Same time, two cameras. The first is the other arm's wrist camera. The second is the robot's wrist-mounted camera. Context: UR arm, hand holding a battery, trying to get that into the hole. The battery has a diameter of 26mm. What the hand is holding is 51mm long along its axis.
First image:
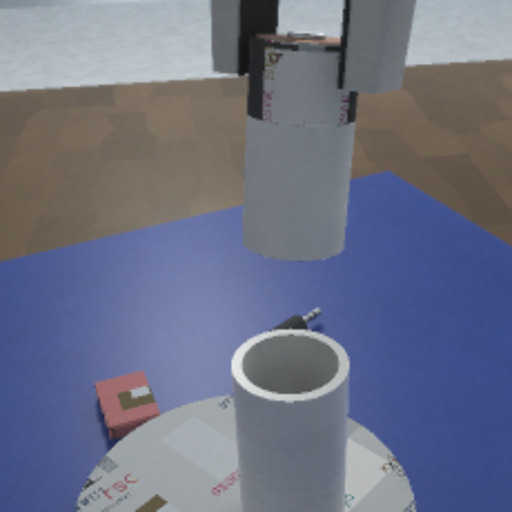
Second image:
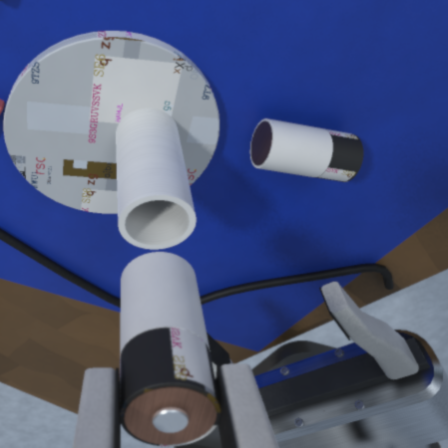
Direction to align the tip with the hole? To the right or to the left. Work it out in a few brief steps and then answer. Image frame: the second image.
Tip at x=158, y=280, hole at x=157, y=223
Gap along the axis ≈ 33.0 mm
Pushed straight in, it lands at x=151, y=213
Its miss has a component of 4.9 px to the left
Scale that way ≈ 2.46 px/mm
Offset = 4.9 / 2.46 = 2.0 mm
So: Right

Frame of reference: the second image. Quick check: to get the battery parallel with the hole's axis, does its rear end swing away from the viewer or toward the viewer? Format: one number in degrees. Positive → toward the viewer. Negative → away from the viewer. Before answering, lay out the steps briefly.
If it were straight, the battery would be seen about 53° from end-on
It's seen about 43° from end-on
Its rear end leans 53 - 43 = 10° toward the viewer, so its tip points away from the viewer
So: -10

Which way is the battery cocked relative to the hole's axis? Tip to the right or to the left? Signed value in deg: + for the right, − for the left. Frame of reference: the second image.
1

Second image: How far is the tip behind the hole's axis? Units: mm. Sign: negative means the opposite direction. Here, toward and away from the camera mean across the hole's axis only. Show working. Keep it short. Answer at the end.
The second image: tip at x=158, y=280, hole at x=157, y=223
The first image: tip at x=292, y=244, hole at x=290, y=362
Let g be the gap along the axis, d the offset away from the second image's camera, and s the offset to the right in the second image
s ≈ -2.0 mm
In the second image it looks 19.6 mm out along the axis: 0.73 g + 0.69 d = 19.6
In the first image it looks 30.1 mm out along the axis: 0.79 g - 0.54 d - 0.29 s = 30.1
Solving: g = 33.0 mm, d = -6.5 mm
So: -6.5

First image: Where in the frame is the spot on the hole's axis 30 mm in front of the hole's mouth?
x=288, y=267

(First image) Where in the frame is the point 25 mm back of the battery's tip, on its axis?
x=299, y=146

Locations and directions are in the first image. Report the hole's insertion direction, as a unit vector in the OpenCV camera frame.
[0.02, 0.85, 0.53]

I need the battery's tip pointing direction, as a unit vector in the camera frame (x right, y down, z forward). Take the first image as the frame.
[-0.05, 0.92, 0.38]

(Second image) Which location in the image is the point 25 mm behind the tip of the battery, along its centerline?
x=163, y=338

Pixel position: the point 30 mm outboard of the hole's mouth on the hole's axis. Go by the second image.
x=164, y=284

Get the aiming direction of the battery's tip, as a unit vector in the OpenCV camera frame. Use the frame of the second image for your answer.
[-0.01, -0.47, 0.88]

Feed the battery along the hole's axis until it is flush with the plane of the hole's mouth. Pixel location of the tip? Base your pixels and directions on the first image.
x=294, y=348
